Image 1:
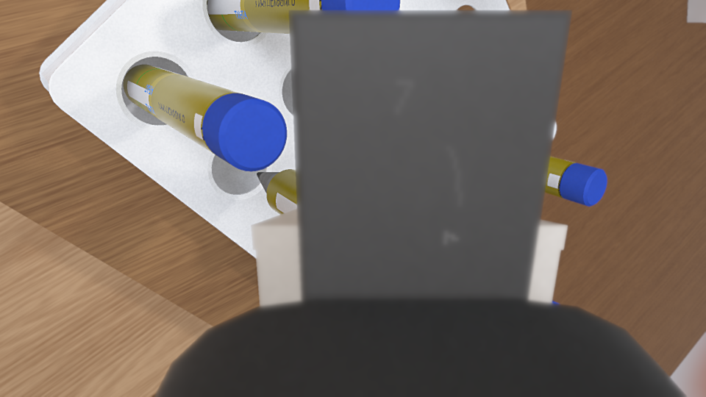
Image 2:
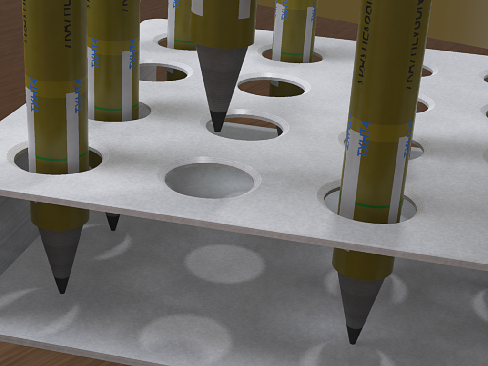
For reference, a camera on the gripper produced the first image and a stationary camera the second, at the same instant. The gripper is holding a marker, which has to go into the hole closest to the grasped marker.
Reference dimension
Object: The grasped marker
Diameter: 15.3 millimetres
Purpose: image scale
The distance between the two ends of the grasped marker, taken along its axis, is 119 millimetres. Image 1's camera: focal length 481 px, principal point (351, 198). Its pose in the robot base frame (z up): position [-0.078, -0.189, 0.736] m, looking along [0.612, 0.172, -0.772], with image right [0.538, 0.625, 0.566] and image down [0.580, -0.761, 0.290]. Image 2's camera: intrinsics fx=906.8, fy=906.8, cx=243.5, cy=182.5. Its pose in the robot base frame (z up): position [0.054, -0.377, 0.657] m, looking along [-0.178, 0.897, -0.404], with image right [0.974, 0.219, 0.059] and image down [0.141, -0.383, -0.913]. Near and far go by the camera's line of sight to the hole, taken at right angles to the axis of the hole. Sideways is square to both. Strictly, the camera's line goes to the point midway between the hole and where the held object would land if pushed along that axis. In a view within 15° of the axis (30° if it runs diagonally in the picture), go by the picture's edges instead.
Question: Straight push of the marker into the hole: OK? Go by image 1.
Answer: Yes. It's lined up and straight, so guide it straight in.
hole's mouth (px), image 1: (241, 167)
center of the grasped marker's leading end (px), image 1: (258, 174)
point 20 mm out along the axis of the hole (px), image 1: (263, 181)
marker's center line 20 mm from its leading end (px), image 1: (283, 189)
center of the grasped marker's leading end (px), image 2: (217, 131)
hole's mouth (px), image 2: (209, 176)
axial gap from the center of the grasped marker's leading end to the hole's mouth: 12 mm
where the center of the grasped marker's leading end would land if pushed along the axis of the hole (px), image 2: (215, 174)
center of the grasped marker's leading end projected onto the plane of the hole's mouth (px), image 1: (245, 166)
